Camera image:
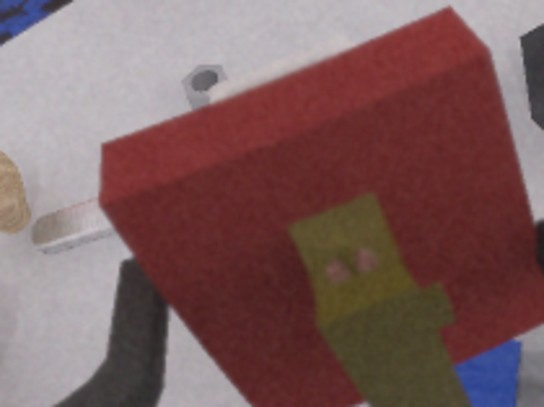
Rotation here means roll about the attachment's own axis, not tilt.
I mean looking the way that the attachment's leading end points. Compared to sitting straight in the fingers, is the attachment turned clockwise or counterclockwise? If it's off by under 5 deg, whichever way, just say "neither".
counterclockwise
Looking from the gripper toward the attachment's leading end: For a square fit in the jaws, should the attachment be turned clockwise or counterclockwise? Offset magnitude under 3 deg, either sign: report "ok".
clockwise
